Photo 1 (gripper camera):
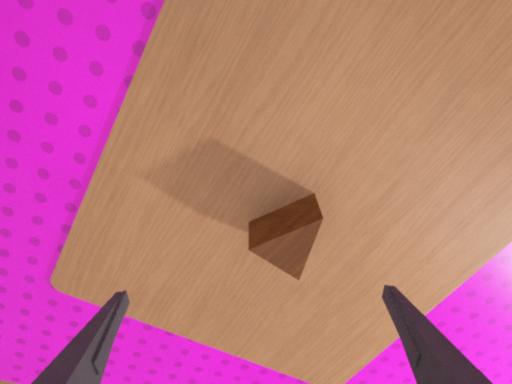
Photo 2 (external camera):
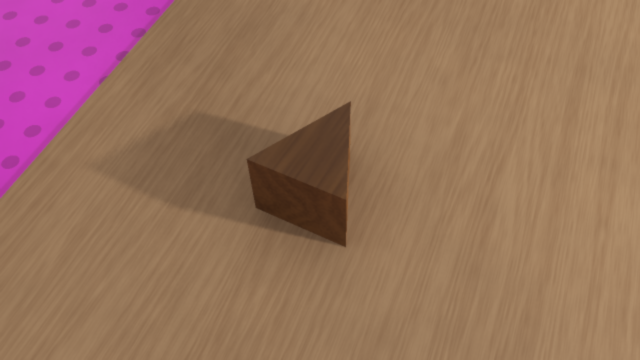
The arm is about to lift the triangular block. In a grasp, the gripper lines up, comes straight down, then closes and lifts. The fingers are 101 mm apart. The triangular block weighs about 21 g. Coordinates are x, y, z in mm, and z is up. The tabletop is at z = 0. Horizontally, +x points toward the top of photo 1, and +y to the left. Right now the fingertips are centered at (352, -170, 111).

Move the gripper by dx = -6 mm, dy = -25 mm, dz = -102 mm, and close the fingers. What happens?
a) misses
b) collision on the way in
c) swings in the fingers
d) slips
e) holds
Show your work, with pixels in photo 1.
Open fingertips: (215, 188) and (364, 185)
Their height above the table: 9 mm
Way in: clear.
Between the pads: nothing. They close 6 mm to the side of it.
Answer: a
